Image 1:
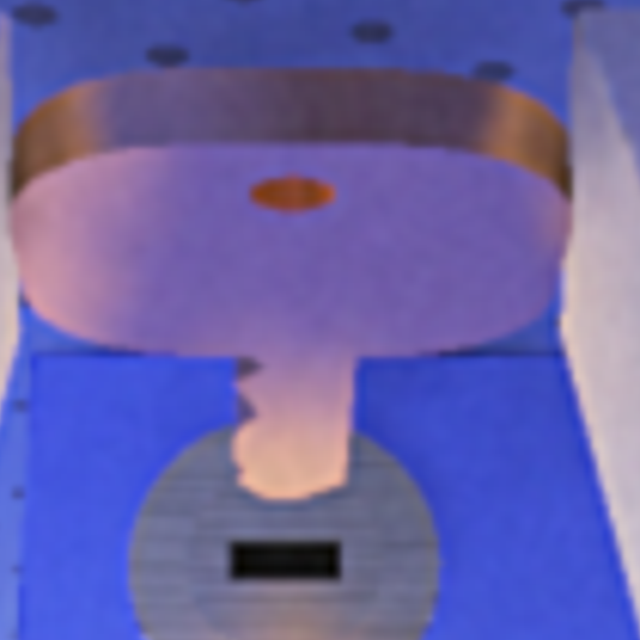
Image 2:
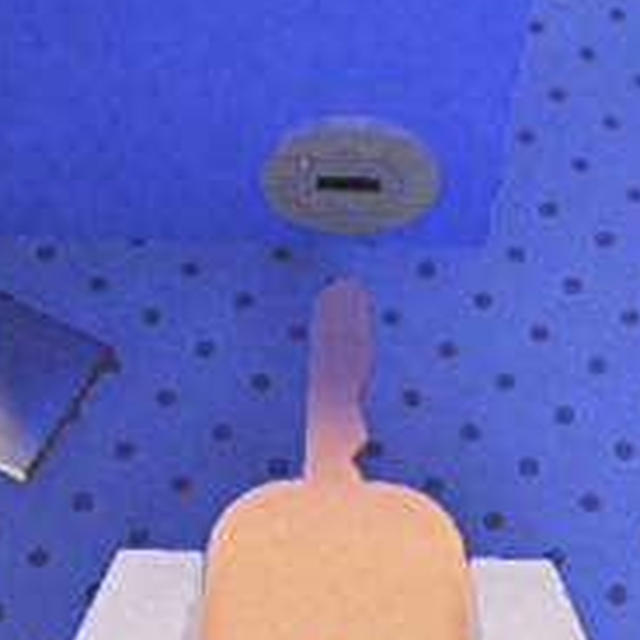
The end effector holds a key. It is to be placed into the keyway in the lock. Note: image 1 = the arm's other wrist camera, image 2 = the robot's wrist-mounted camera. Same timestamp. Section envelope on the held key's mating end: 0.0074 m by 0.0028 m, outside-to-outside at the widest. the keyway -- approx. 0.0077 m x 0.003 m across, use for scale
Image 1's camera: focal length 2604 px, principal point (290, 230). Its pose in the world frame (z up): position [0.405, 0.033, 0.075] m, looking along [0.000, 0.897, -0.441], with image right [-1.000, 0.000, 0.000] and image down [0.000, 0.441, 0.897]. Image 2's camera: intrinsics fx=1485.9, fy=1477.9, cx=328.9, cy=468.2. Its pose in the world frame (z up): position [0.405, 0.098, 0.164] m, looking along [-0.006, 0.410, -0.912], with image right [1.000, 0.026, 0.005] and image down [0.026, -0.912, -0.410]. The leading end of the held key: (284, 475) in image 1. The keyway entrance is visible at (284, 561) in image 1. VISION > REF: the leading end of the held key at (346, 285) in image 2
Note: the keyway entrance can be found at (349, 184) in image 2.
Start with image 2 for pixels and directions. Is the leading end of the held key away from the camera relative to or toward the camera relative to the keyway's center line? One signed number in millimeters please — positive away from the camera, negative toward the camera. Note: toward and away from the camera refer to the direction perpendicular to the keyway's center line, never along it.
0.9

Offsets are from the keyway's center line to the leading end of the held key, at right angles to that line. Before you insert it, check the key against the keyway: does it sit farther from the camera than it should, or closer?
Farther

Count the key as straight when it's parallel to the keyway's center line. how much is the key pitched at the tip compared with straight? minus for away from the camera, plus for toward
-3°

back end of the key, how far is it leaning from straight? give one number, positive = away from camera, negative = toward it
-3°
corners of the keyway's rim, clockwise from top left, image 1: (227, 540), (340, 540), (341, 583), (227, 583)
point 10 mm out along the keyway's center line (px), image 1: (283, 509)
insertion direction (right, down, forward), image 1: [0.00, 0.44, 0.90]
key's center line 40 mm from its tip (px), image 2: (334, 604)
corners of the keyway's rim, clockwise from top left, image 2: (316, 175), (381, 177), (380, 192), (316, 190)
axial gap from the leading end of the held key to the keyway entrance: 13.6 mm
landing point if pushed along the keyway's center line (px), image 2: (348, 188)
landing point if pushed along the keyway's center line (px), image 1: (284, 548)

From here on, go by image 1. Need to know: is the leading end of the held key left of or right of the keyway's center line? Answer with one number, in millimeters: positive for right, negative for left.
0.0
